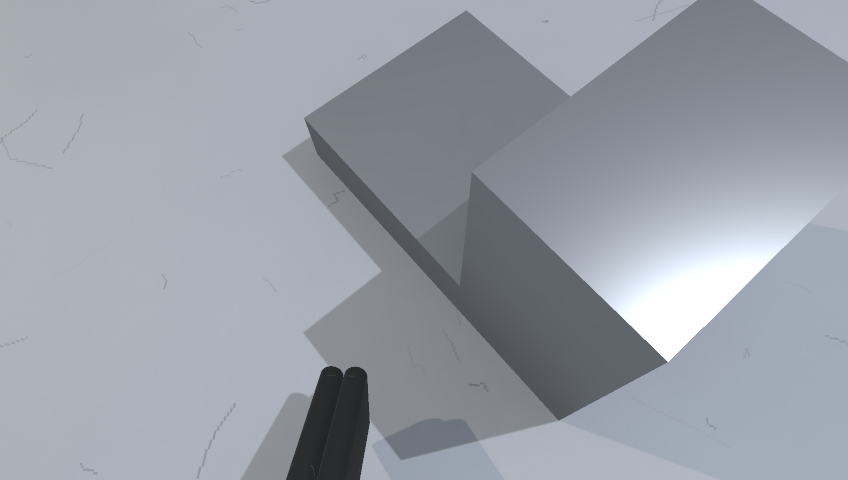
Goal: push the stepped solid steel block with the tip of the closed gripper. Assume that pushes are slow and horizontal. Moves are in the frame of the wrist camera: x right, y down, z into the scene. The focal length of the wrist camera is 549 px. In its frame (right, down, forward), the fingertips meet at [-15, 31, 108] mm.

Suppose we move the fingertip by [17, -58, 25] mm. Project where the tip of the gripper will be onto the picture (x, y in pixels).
[431, 129]

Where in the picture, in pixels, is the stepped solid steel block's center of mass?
[565, 203]

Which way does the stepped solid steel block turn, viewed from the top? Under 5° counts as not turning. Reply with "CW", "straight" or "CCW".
CW
